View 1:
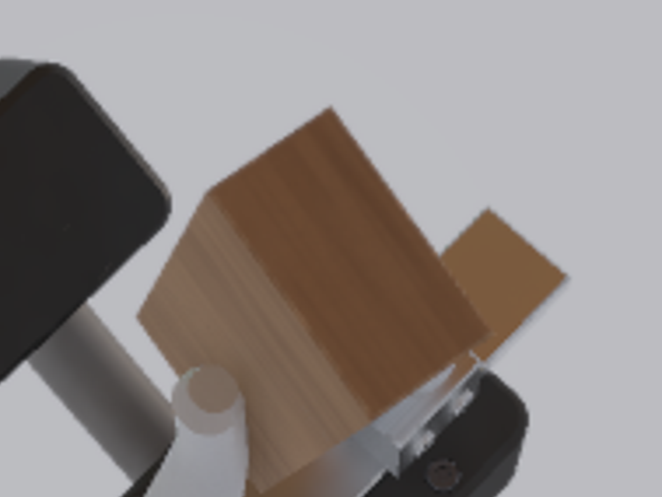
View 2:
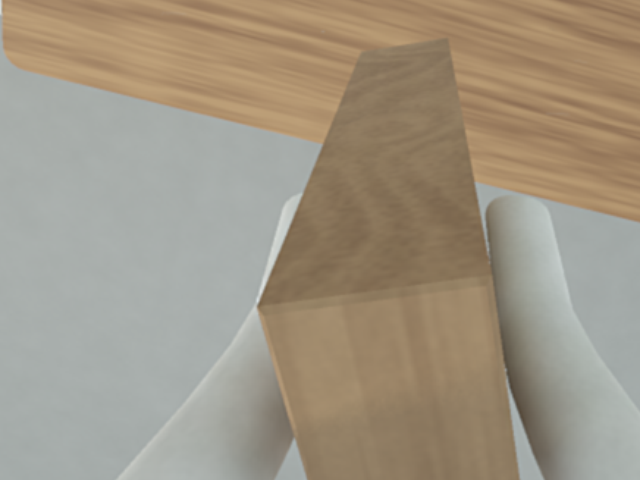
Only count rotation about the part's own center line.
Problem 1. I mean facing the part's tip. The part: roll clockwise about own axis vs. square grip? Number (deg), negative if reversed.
10

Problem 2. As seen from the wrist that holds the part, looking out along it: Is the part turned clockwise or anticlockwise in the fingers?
anticlockwise

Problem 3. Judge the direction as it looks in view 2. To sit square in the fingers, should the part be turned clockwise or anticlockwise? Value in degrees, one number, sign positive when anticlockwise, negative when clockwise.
-10
